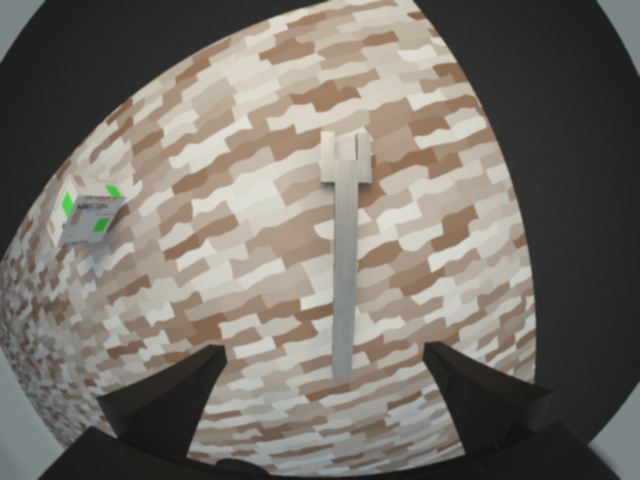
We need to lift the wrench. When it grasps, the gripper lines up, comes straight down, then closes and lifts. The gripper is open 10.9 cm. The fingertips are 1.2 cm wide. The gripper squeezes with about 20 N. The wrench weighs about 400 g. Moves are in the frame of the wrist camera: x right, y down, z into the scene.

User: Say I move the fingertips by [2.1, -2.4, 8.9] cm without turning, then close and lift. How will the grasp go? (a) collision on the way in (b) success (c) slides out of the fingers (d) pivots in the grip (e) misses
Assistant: b
